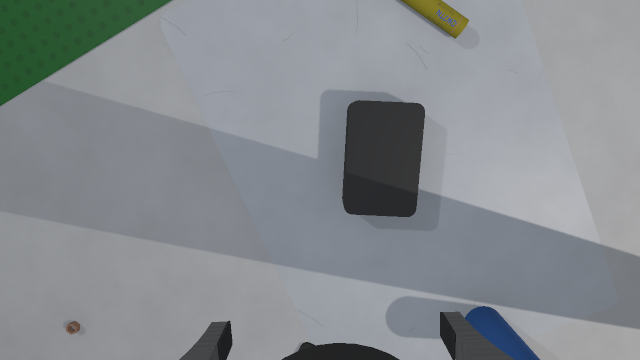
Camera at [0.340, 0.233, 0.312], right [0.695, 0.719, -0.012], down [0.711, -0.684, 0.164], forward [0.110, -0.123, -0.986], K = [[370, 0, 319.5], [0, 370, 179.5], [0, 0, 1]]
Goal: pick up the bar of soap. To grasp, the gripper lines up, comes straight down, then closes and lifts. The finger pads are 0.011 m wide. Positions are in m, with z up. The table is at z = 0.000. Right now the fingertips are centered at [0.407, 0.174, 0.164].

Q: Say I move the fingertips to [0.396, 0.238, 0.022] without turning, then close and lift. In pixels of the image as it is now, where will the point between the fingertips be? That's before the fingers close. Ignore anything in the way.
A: [378, 165]

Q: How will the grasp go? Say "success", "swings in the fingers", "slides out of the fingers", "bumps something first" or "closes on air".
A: success
